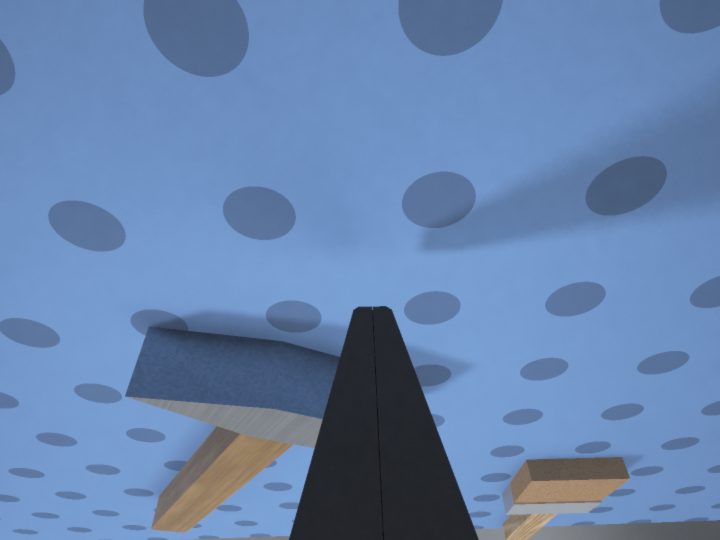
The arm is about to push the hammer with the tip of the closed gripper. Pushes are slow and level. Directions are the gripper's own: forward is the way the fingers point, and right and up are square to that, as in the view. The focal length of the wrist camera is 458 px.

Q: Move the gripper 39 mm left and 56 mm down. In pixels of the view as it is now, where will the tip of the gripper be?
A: [260, 405]

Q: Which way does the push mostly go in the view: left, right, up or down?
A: left

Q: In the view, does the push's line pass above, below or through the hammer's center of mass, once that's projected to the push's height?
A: Above it

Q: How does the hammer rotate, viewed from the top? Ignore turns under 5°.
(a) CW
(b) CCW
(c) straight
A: b
